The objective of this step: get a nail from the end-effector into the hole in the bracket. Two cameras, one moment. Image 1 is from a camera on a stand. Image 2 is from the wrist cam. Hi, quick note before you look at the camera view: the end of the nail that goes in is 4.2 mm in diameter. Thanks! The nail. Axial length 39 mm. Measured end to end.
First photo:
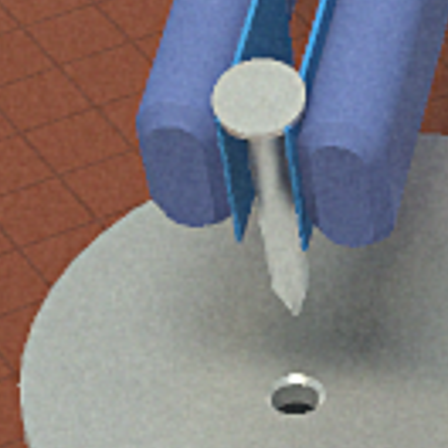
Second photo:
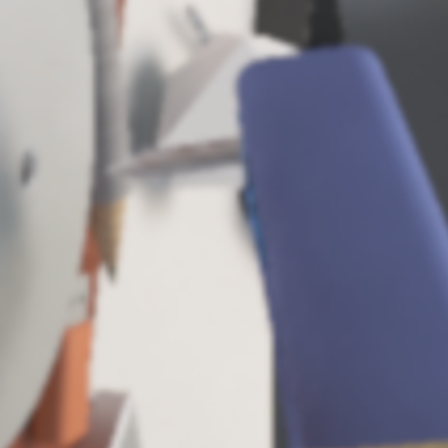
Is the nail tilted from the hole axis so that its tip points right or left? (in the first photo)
Right
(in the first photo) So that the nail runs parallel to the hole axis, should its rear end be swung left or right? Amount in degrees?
Right, 4 degrees
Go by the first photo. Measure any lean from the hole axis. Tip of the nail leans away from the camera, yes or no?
Yes
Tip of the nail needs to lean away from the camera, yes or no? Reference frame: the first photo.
No
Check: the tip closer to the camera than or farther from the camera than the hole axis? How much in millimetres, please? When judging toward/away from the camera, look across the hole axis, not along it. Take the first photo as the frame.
Closer, 0.1 mm
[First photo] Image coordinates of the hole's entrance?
[295, 394]
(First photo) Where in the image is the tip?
[296, 312]
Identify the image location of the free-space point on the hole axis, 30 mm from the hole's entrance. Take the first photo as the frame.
[286, 172]
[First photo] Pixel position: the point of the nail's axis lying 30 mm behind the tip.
[267, 148]
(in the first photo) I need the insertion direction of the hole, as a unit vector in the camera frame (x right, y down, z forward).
[0.03, 0.80, 0.60]
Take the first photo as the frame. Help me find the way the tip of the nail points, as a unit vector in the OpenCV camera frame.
[0.09, 0.57, 0.82]
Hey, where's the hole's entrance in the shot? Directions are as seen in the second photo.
[29, 169]
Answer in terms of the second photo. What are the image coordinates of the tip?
[107, 171]
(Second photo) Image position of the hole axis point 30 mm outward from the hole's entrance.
[241, 180]
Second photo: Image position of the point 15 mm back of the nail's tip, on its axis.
[215, 154]
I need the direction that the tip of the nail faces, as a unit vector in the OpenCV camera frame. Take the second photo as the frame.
[-0.99, 0.15, 0.03]
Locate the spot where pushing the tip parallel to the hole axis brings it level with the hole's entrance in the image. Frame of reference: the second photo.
[29, 167]
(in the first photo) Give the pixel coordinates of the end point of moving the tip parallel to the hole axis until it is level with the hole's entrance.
[299, 395]
